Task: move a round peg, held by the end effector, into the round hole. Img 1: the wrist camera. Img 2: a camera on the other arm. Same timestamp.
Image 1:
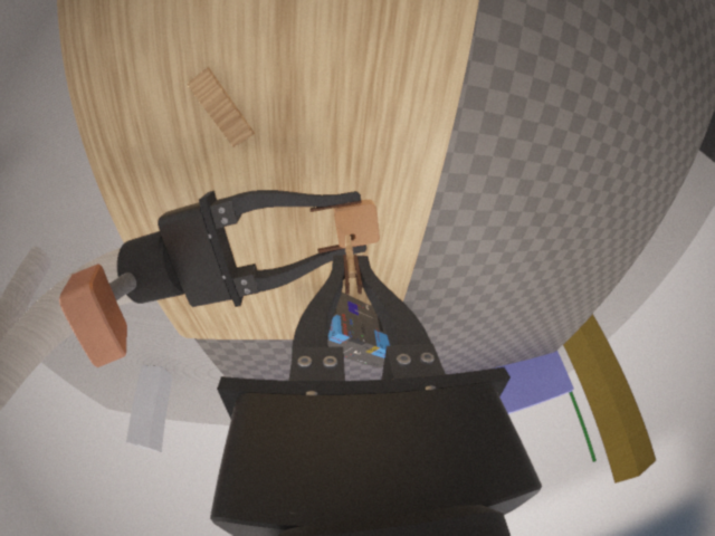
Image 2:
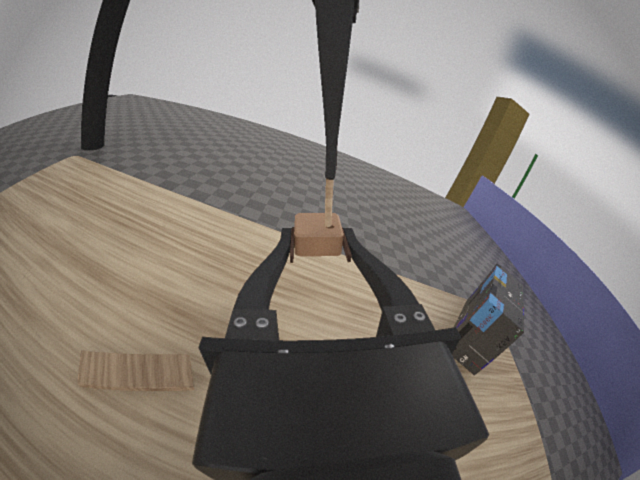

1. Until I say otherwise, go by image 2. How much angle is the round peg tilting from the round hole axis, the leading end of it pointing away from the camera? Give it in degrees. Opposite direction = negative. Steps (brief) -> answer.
If it were straight, the round peg would be seen about 60° from end-on
It's seen about 59° from end-on
Its tail end leans 60 - 59 = 1° closer to the camera, so its leading end points farther from the camera
So: 1
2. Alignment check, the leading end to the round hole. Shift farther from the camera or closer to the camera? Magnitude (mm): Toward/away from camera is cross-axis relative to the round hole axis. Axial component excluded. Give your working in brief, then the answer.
Image 2: leading end at (327, 225), round hole at (330, 226)
Image 1: leading end at (347, 237), round hole at (352, 237)
Let g be the gap along the axis, d the offset away from image 2's camera, and s the offset to the right in image 2
s ≈ -1.5 mm
In image 2 it looks 0.4 mm out along the axis: 0.87 g + 0.49 d = 0.4
In image 1 it looks -3.4 mm across the axis (right is positive): 0.98 d - 0.2 s = -3.4
Solving: g = 2.6 mm, d = -3.8 mm
So: farther, 3.8 mm
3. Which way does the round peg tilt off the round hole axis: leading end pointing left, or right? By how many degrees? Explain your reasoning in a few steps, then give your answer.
Leading end at (327, 225)
20 mm back along its center line: (329, 196)
If it were straight, that would be at (329, 196)
The difference has a component of 0.4 px left
At about 1.69 px/mm, that's 0.4 / 1.69 = 0.2 mm
Its tail end leans asin(0.2 / 20) = 1° that way, so its leading end points right
So: right, 1°
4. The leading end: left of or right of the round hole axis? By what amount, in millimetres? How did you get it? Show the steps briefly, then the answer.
Leading end at (327, 225), round hole at (330, 226)
Gap along the axis ≈ 2.6 mm
Pushed straight in, it lands at (327, 229)
Its miss has a component of 2.3 px left
Scale that way ≈ 1.56 px/mm
Offset = 2.3 / 1.56 = 1.5 mm
So: left, 1.5 mm
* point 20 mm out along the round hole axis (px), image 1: (354, 248)
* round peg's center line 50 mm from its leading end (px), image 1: (351, 268)
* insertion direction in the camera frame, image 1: [-0.10, -0.47, 0.88]
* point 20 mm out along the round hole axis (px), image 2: (331, 197)
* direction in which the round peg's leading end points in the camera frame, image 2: [-0.02, 0.83, 0.56]
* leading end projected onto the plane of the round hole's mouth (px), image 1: (347, 235)
